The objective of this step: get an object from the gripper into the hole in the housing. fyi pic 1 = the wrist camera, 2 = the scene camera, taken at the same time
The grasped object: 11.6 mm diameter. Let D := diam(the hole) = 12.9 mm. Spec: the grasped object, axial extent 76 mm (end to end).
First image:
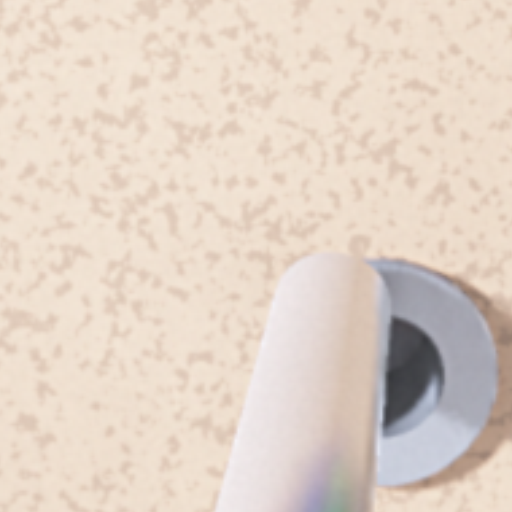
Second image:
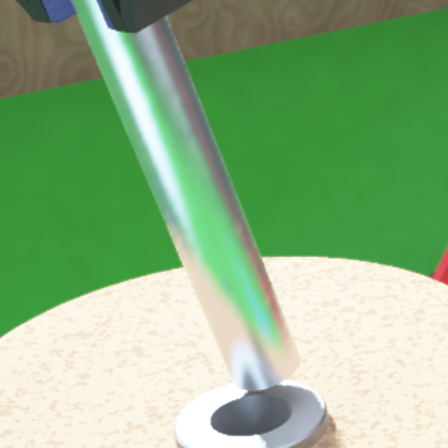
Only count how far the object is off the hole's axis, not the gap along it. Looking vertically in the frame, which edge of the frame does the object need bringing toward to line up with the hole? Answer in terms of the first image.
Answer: The bottom edge
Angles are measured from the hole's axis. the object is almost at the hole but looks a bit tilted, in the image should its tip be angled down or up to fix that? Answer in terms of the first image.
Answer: its tip should be angled down.
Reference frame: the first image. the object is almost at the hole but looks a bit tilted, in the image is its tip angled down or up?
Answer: its tip is angled up.
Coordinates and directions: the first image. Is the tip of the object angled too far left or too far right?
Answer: Too far right
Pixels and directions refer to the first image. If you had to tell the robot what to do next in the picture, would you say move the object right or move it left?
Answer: I'd say move it right.
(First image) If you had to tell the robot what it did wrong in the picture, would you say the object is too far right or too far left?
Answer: I'd say it's too far left.
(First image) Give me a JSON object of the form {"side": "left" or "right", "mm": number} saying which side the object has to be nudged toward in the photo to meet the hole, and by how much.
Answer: {"side": "right", "mm": 5}
